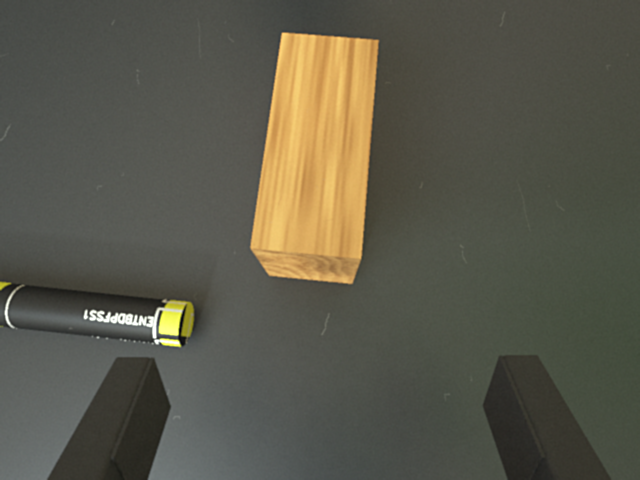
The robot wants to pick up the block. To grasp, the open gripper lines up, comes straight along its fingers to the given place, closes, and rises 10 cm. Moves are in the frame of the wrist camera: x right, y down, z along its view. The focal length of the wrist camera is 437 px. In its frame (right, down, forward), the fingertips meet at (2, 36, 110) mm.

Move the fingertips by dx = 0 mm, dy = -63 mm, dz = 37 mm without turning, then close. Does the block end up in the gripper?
Yes

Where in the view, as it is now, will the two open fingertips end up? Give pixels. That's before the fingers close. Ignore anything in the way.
(201, 160) and (445, 157)

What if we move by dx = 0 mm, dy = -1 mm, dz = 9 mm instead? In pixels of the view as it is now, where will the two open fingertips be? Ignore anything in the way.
(175, 368) and (476, 366)

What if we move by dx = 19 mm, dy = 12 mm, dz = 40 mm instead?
(259, 380) and (498, 379)

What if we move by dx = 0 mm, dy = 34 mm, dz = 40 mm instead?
(205, 444) and (444, 443)

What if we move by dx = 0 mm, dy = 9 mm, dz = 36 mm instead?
(202, 374) and (447, 373)
